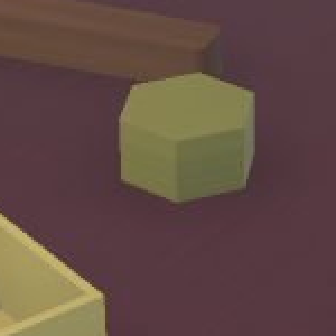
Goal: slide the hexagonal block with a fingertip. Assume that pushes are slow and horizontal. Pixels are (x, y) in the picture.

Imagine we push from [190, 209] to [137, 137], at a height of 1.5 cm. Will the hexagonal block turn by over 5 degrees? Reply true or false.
true
